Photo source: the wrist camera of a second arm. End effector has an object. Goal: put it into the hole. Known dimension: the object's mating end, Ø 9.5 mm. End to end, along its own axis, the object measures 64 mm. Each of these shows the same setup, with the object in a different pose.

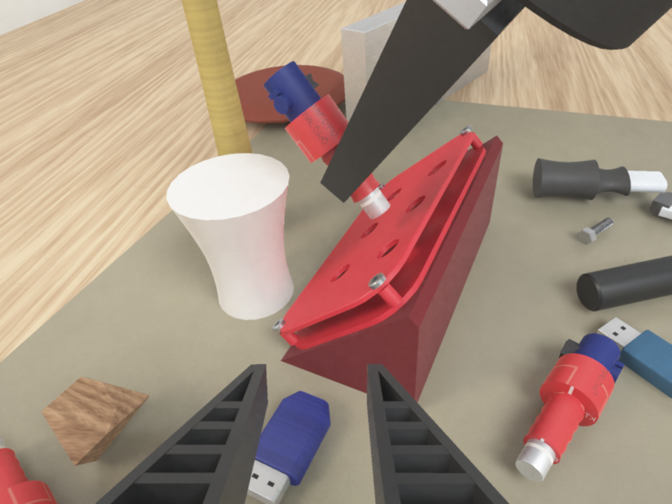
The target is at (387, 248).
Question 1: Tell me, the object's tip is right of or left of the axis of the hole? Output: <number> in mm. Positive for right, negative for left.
7.1

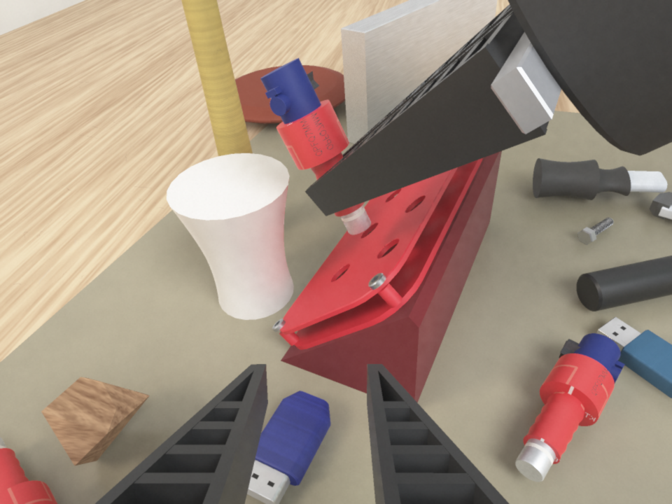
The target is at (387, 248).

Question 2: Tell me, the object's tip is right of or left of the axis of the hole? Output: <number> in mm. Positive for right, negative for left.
-2.7

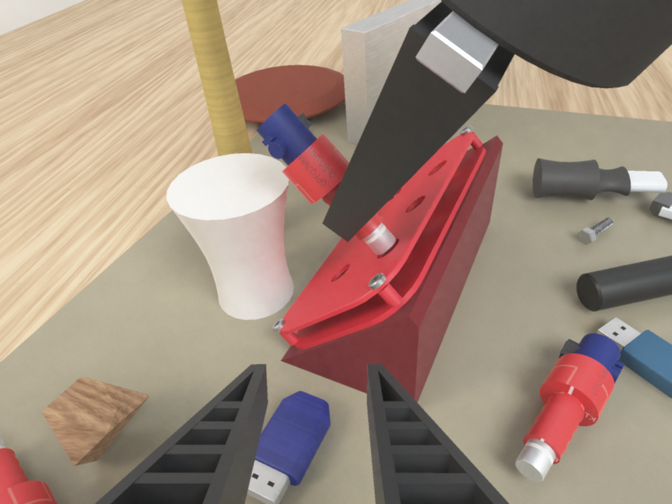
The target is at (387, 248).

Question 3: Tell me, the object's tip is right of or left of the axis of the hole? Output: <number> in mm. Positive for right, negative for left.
0.0

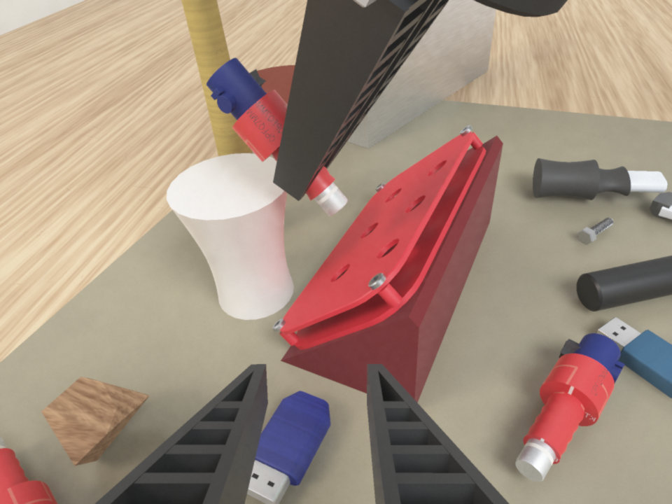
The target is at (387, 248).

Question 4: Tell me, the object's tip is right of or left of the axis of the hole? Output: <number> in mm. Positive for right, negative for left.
-3.7

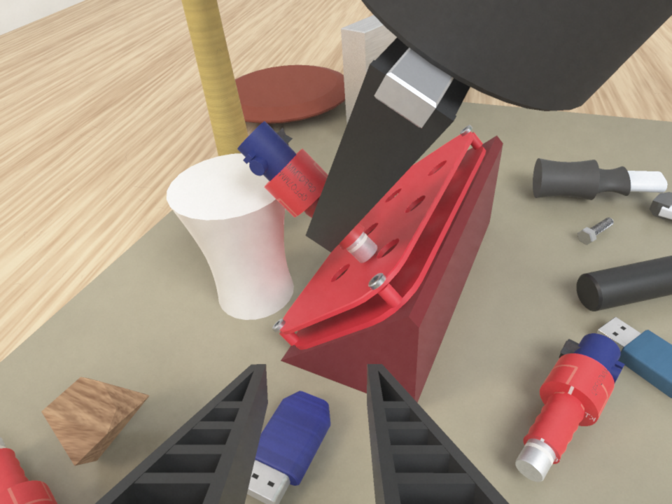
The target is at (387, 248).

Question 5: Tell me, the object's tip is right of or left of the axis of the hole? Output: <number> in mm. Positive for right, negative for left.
-7.1

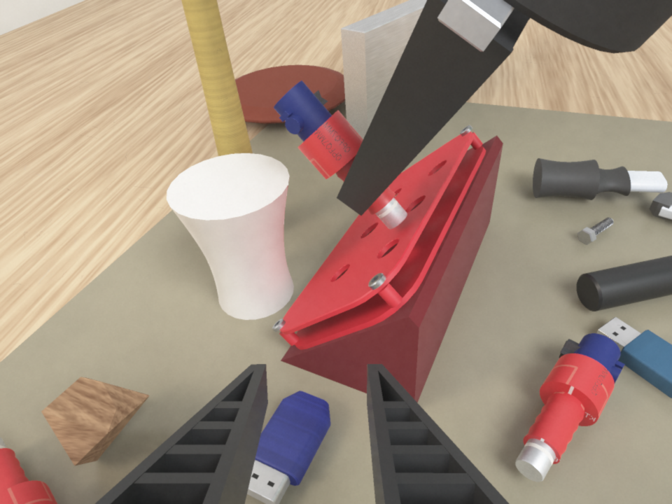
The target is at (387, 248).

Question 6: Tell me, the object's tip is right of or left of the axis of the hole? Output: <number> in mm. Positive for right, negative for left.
9.9

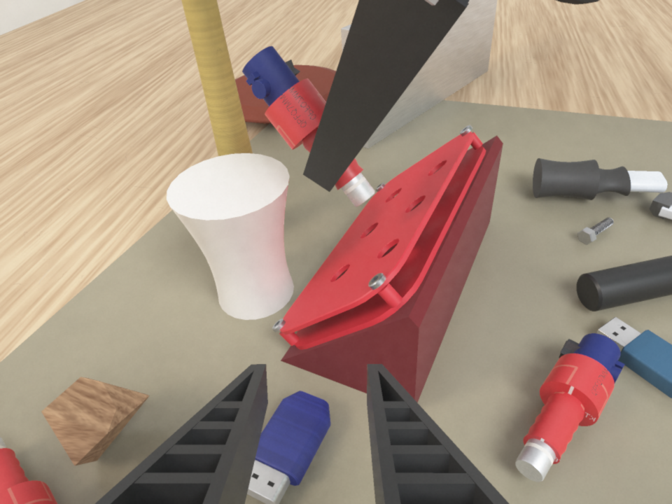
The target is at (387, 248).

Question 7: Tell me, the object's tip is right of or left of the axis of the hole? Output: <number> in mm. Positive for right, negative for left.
5.9

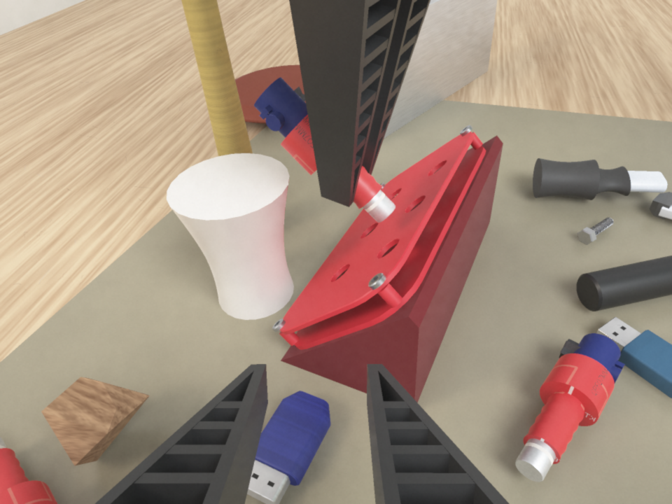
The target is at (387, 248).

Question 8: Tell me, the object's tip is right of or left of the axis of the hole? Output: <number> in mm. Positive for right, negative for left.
8.3
